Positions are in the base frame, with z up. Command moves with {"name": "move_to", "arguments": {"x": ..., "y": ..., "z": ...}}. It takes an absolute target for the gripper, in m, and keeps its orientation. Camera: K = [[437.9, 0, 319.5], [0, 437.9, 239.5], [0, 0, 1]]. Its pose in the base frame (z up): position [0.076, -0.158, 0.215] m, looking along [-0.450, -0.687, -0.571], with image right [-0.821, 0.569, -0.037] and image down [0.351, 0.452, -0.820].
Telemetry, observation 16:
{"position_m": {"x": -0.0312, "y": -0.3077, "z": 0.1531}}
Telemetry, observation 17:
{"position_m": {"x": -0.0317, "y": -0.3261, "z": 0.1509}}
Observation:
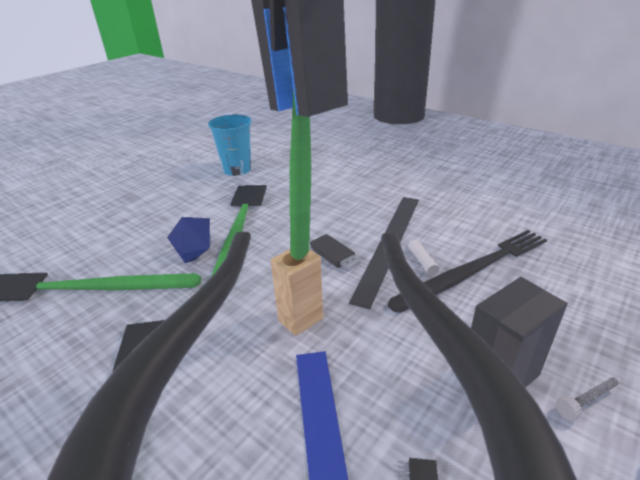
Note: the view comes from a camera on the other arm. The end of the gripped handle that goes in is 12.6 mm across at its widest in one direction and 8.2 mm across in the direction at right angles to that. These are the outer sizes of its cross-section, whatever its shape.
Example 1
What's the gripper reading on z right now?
0.1509
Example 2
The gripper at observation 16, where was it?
{"x": -0.0312, "y": -0.3077, "z": 0.1531}
